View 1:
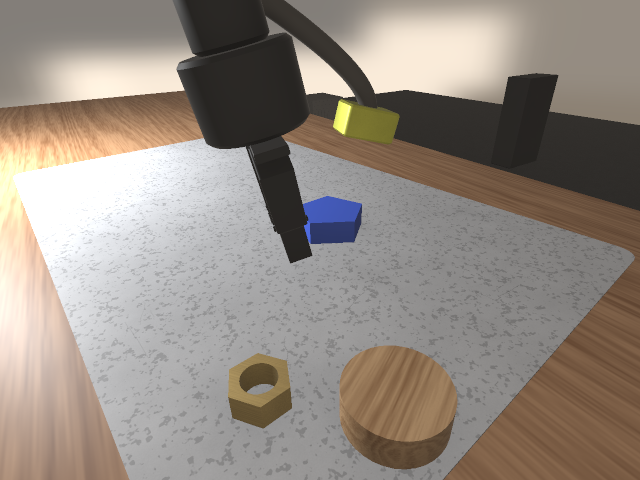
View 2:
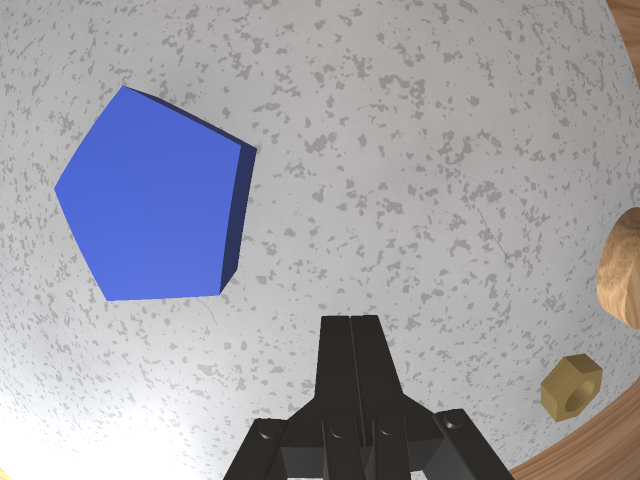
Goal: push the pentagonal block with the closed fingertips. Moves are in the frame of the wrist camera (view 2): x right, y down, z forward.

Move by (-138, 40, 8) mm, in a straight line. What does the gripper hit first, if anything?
Nothing
